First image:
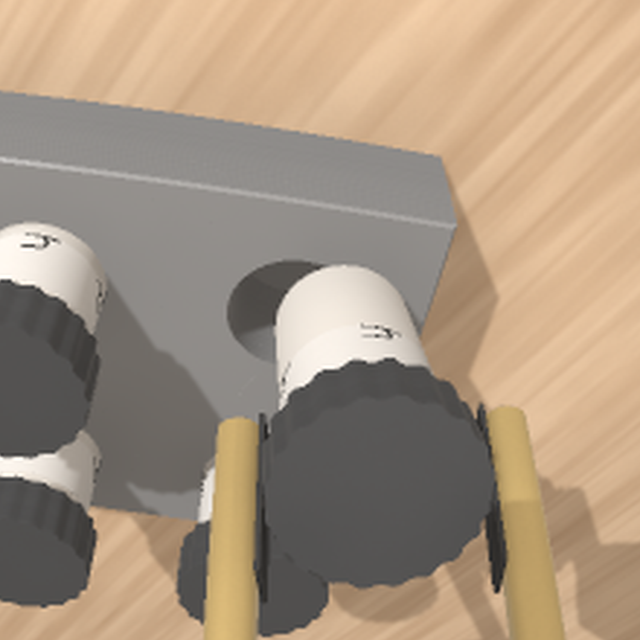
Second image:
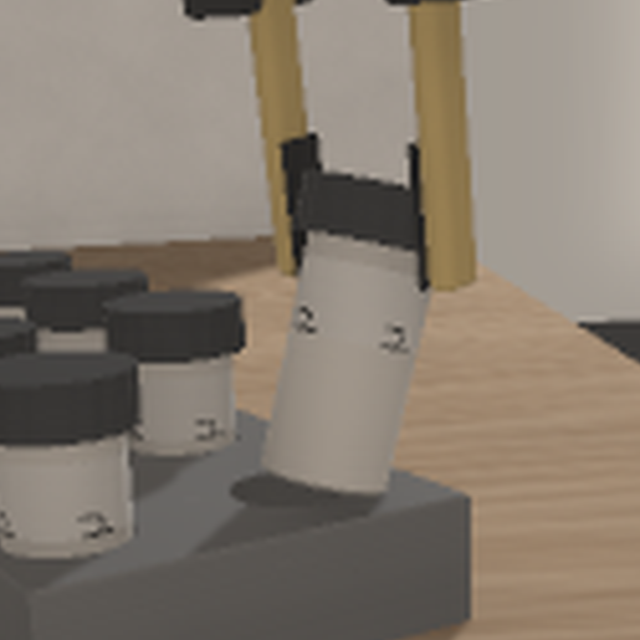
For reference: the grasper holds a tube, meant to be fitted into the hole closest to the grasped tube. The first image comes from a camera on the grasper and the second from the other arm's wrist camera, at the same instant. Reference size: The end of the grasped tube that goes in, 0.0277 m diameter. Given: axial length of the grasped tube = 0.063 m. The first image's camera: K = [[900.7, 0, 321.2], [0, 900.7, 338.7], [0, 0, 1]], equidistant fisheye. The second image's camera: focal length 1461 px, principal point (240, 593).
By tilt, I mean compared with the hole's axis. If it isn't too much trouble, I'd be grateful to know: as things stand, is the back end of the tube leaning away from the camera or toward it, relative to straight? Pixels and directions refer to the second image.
Away

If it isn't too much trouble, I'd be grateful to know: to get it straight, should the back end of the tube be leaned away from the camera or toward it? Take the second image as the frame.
Toward

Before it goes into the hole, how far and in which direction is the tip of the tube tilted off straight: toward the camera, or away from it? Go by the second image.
8° toward the camera

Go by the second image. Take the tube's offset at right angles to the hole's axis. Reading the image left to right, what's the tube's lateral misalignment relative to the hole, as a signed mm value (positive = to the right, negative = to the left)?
+6.7 mm

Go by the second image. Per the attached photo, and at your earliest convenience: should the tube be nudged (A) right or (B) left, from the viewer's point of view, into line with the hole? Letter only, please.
B

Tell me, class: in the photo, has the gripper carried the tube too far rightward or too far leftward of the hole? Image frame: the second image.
It has carried it too far rightward.

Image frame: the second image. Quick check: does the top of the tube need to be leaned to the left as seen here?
Yes.

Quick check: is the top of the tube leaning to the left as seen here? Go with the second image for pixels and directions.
No.

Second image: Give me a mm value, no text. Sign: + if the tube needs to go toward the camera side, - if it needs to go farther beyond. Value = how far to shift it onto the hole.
-7.3

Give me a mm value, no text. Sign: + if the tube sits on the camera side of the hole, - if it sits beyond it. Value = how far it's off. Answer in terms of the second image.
7.3

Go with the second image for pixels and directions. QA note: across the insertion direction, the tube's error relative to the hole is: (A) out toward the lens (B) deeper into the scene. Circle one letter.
A
